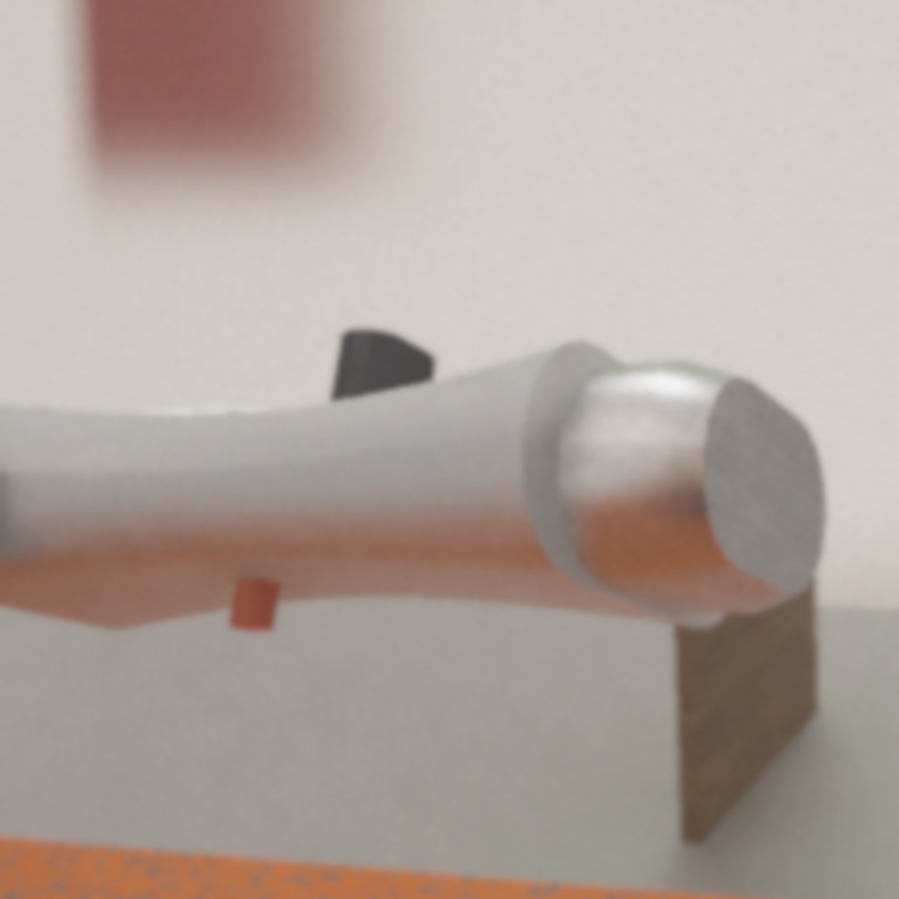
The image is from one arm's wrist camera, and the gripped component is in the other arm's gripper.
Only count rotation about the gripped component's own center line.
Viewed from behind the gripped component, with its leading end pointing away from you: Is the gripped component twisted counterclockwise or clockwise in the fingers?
Counterclockwise

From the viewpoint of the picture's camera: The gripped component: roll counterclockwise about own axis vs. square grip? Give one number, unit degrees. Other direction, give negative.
-22
